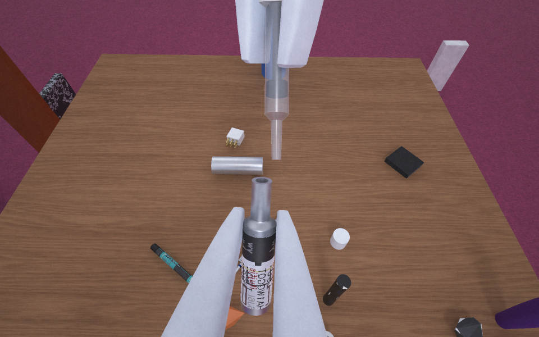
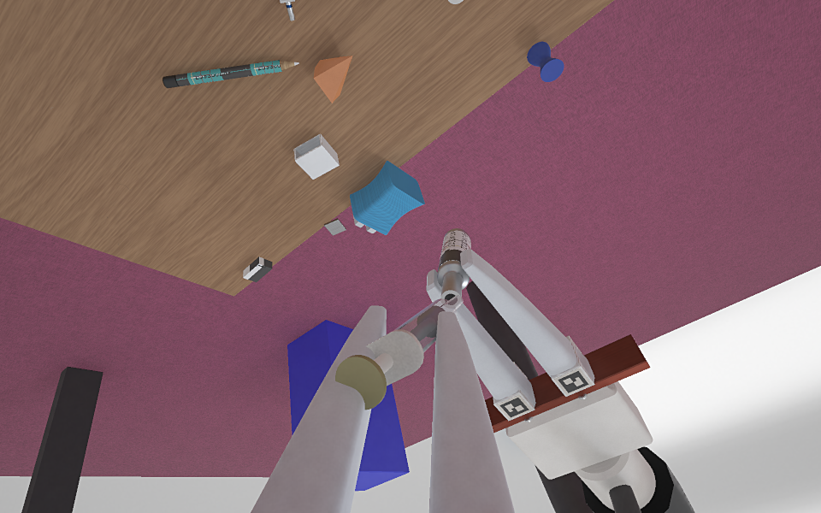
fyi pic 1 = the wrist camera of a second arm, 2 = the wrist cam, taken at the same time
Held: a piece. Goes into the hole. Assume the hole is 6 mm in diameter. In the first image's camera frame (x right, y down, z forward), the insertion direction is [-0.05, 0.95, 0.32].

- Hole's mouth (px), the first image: (261, 180)
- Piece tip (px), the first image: (276, 159)
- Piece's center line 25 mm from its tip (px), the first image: (276, 105)
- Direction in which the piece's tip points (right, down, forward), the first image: [-0.01, 1.00, -0.04]
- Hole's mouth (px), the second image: (450, 299)
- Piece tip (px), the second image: (458, 300)
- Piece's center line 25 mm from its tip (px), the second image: (439, 315)
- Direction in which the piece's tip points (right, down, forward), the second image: [0.38, -0.13, 0.91]
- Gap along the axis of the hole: 10 mm
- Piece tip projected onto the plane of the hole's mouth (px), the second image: (459, 289)
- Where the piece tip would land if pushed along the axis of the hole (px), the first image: (275, 179)

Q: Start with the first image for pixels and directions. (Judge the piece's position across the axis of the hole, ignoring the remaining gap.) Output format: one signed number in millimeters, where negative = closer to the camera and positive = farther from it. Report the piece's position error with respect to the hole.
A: 2

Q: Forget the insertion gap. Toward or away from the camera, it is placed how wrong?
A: Too far away from the camera

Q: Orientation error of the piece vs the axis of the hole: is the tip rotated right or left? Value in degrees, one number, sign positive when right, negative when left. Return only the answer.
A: 3

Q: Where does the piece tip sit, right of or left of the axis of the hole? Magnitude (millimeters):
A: 6 mm right

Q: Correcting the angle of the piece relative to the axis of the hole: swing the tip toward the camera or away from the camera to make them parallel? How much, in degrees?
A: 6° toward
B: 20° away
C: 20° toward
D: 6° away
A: B

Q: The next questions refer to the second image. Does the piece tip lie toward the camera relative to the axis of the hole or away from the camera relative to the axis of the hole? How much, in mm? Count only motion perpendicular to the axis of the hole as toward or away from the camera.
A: 6 mm toward

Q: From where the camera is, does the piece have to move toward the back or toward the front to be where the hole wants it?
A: back
